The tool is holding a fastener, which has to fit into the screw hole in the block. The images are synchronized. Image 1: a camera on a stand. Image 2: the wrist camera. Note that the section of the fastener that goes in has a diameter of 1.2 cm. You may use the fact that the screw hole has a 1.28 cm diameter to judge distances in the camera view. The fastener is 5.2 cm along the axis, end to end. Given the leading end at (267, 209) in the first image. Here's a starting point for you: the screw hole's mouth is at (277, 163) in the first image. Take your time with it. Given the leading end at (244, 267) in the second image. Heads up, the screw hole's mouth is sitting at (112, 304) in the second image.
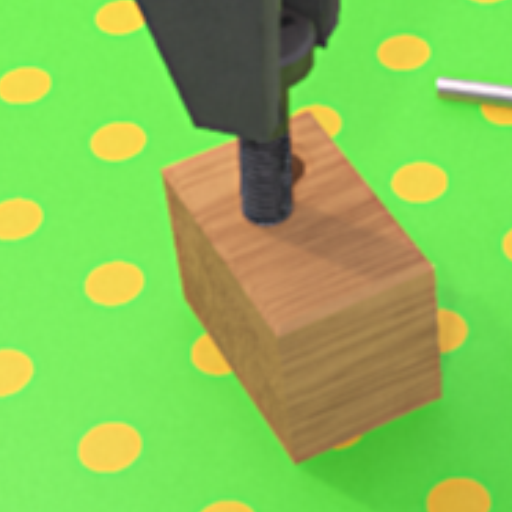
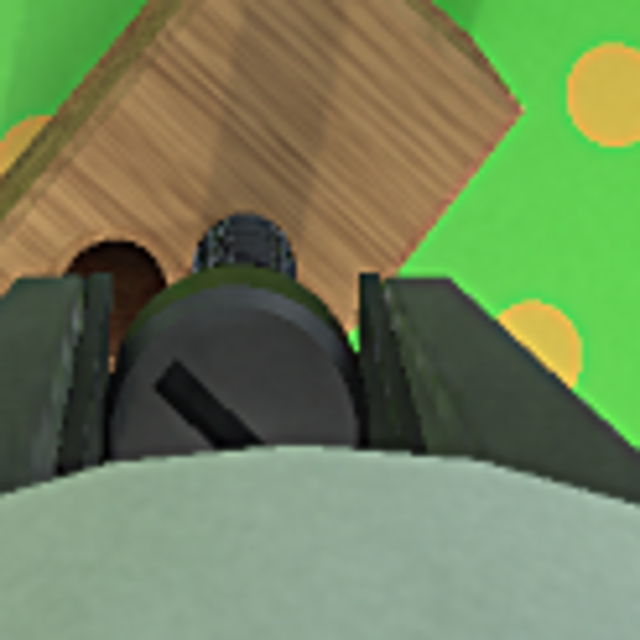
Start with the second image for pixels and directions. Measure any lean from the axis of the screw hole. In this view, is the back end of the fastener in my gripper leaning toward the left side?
Yes
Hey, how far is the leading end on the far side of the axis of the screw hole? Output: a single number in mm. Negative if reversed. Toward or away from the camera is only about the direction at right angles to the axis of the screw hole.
-5.2
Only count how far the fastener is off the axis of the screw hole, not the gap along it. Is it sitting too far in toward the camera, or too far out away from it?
Too far in toward the camera
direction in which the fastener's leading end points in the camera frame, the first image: [-0.05, 0.73, 0.68]
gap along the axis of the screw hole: 0.5 mm
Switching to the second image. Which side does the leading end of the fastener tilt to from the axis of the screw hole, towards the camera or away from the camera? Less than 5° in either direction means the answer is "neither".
neither
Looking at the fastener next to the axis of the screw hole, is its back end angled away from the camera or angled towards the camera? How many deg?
3° towards
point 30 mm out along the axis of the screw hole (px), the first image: (264, 64)
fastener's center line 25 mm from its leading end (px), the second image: (240, 336)
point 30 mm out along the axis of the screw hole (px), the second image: (90, 418)
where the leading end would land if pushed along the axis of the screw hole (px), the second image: (244, 266)
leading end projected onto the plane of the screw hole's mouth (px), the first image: (267, 211)
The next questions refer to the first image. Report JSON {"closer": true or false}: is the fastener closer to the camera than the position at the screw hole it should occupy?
{"closer": true}
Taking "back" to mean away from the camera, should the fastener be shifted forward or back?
back
